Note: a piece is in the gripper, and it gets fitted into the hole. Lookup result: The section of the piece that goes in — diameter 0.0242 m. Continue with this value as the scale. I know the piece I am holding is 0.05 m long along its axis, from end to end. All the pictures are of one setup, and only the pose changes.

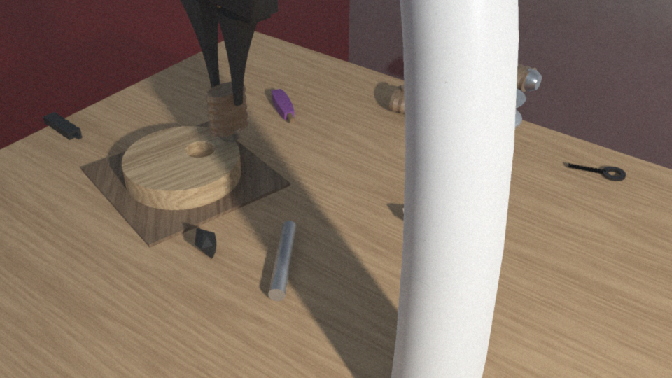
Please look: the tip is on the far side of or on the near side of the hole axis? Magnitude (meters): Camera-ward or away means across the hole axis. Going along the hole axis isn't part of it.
0.006 m to the far side

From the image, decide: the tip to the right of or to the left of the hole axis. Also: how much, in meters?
0.028 m right

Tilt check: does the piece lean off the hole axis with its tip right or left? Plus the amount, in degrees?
0°
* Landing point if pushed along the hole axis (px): [230, 142]
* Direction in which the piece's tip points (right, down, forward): [0.00, 0.81, 0.59]

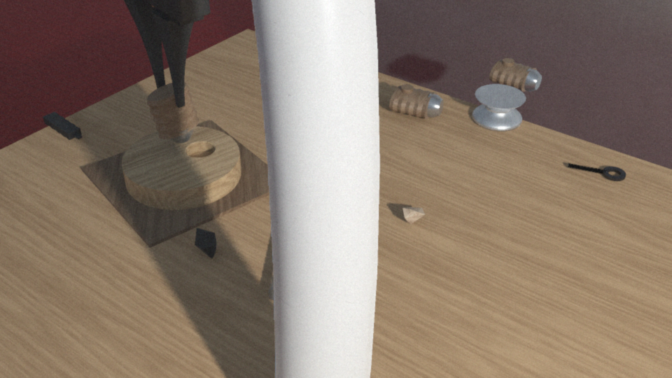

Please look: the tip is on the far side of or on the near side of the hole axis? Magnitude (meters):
0.009 m to the far side

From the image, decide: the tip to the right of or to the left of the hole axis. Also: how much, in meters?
0.015 m left

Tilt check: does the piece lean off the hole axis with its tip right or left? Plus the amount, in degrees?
8° right
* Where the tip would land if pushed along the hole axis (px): [183, 146]
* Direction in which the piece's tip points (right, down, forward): [0.14, 0.77, 0.62]

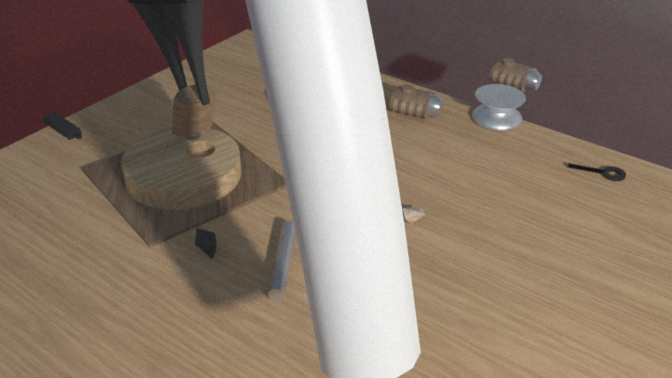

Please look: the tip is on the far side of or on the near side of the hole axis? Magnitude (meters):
0.012 m to the far side

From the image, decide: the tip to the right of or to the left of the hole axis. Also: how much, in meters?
0.006 m left

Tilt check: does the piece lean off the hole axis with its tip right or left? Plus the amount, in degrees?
9° left
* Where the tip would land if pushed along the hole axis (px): [192, 143]
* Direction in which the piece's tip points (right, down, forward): [-0.21, 0.63, 0.75]

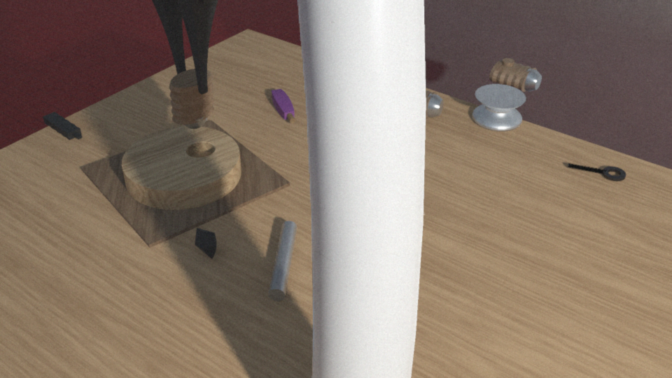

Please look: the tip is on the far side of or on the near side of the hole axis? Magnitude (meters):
0.004 m to the far side

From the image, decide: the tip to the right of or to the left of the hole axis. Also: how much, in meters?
0.003 m left

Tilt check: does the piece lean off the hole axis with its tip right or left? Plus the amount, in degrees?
3° left
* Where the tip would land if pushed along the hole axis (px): [197, 147]
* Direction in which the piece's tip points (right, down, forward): [-0.09, 0.69, 0.72]

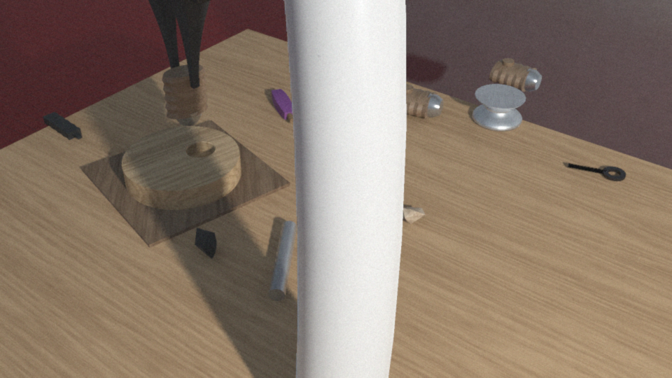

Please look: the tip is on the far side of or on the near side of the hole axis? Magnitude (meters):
0.014 m to the far side

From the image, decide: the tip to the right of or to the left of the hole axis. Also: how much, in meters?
0.007 m left

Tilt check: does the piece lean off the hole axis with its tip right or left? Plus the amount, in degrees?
1° left
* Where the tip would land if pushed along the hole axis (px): [191, 142]
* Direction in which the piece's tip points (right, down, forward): [-0.02, 0.83, 0.56]

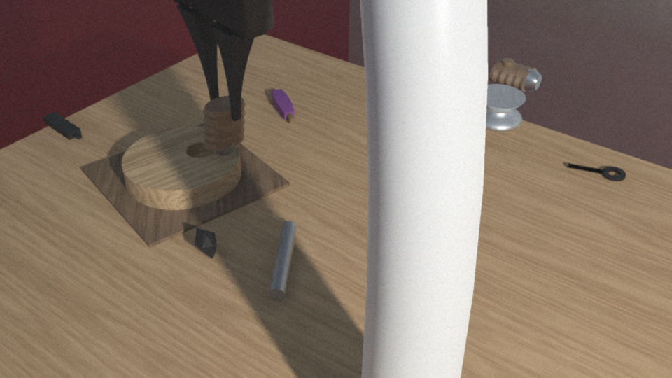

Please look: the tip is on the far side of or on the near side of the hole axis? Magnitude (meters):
0.007 m to the near side

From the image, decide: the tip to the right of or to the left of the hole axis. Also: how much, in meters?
0.021 m right

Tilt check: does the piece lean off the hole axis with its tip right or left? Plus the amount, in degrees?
5° left
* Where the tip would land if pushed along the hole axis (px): [224, 151]
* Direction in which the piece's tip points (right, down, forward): [-0.11, 0.77, 0.63]

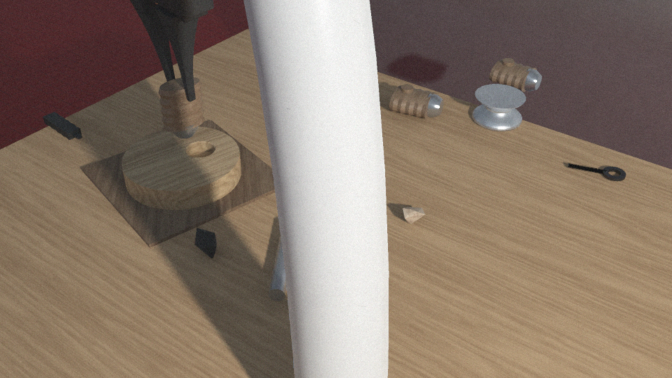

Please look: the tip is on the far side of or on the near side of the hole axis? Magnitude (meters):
0.007 m to the far side

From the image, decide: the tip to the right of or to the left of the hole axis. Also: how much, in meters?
0.012 m left

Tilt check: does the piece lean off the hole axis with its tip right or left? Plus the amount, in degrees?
2° left
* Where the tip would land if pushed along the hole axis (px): [186, 146]
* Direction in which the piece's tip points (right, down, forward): [-0.02, 0.83, 0.56]
